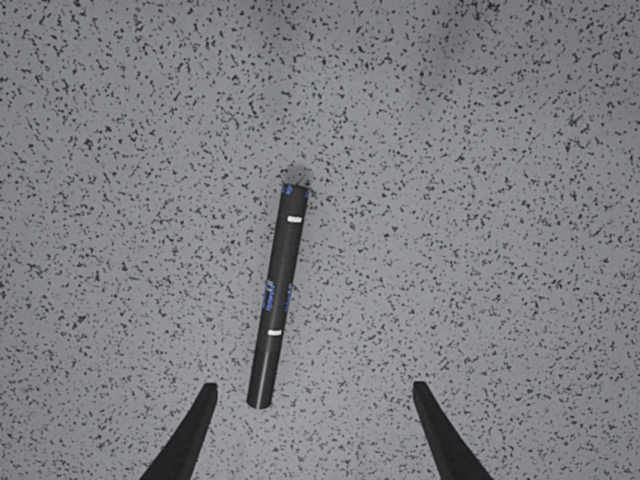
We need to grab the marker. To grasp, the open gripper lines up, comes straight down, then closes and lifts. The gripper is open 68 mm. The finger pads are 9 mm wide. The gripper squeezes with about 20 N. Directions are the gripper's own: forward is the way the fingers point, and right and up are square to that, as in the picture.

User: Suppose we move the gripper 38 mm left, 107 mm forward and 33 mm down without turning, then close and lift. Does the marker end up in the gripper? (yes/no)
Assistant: no
